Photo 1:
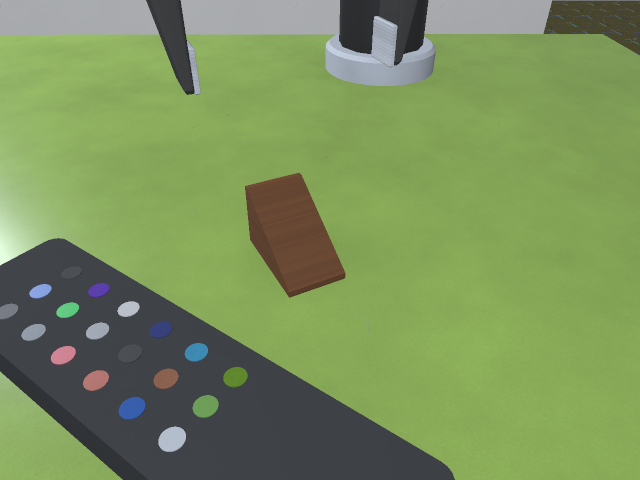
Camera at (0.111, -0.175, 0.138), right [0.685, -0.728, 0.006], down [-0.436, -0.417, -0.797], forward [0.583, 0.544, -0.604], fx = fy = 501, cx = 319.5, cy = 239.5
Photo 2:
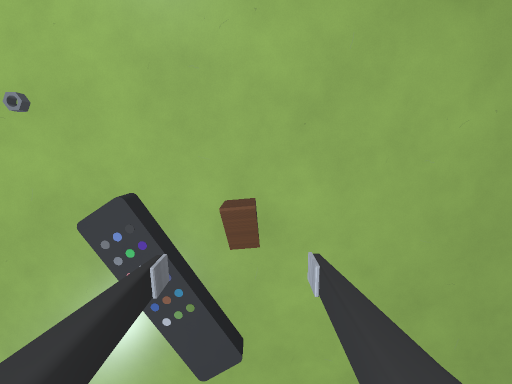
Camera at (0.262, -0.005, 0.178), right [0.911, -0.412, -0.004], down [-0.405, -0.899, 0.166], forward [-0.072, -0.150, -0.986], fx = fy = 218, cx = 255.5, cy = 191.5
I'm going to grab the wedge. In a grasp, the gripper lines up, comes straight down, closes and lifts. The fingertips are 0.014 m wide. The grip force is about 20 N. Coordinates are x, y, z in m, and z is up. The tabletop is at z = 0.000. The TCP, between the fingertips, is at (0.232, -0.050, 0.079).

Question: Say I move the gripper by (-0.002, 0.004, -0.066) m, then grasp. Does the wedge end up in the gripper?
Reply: Yes.

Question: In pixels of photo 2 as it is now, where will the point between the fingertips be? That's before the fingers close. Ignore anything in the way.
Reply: (241, 220)

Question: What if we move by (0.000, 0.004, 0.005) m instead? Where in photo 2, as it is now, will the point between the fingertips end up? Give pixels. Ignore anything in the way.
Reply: (233, 264)

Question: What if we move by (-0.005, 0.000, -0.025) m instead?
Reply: (233, 249)
